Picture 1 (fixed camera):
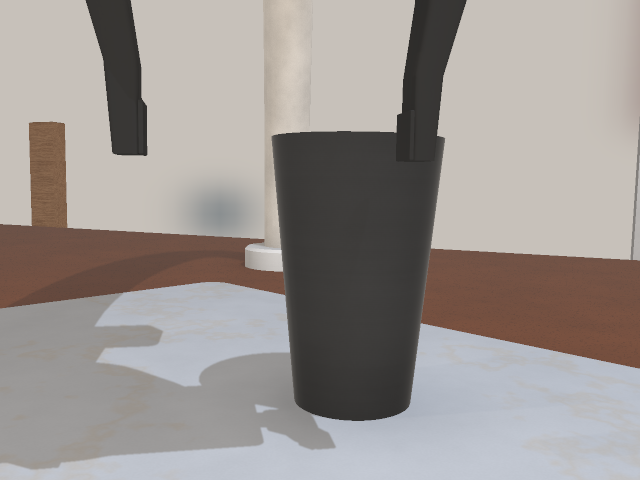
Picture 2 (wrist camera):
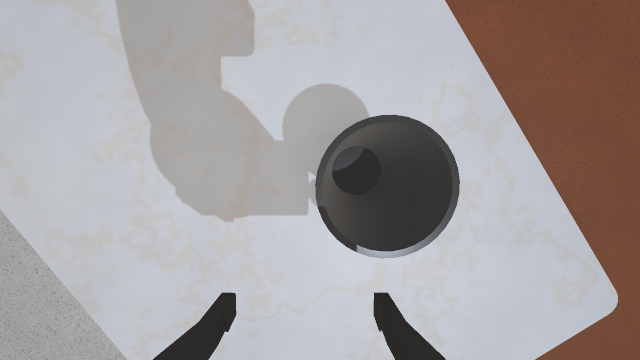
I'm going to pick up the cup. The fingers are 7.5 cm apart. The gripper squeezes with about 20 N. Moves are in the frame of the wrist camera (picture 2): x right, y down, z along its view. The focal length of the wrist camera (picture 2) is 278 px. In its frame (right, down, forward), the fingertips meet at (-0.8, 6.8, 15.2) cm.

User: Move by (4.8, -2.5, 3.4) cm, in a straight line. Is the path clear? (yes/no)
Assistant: yes

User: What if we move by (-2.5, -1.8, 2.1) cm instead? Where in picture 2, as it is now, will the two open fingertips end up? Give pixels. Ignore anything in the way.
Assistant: (205, 260) and (326, 260)

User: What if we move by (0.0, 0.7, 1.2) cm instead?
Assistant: (242, 306) and (369, 306)

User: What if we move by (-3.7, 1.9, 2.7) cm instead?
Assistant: (190, 314) and (307, 314)

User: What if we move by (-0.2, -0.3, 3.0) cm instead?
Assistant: (247, 278) and (361, 278)

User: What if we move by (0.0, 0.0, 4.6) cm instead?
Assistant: (255, 275) and (361, 275)

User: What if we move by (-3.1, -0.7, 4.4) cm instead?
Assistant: (210, 266) and (317, 266)

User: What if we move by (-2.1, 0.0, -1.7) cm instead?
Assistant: (182, 319) and (338, 319)
